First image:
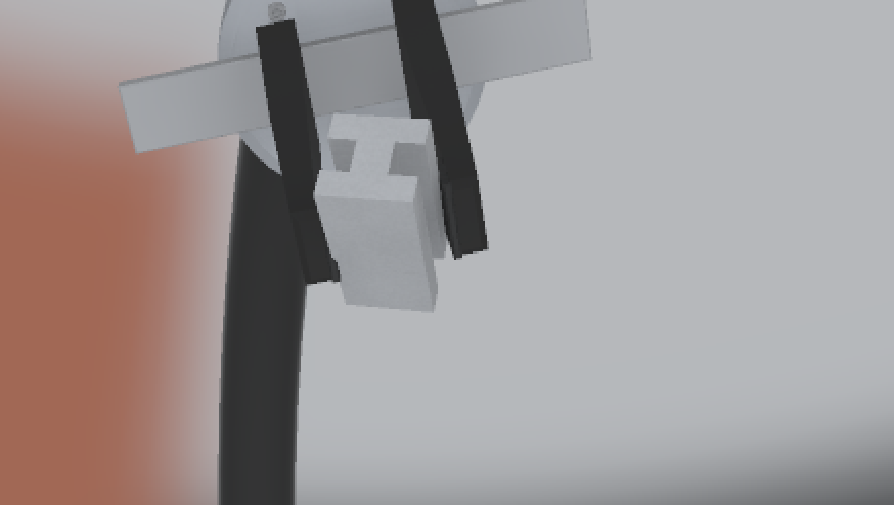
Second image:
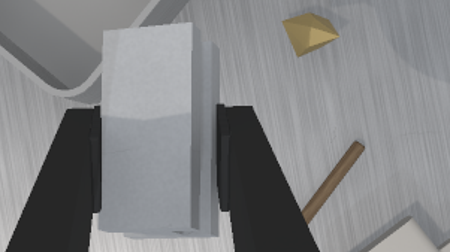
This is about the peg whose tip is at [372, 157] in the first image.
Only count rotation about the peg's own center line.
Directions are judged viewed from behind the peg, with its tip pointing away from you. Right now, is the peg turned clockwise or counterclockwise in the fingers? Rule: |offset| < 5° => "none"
counterclockwise
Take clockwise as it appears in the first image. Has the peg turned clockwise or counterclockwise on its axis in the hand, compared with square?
clockwise
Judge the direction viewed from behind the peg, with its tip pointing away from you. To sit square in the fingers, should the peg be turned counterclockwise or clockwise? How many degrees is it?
20° clockwise
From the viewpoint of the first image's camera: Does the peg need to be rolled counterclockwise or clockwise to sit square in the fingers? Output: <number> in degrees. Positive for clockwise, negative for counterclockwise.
-20
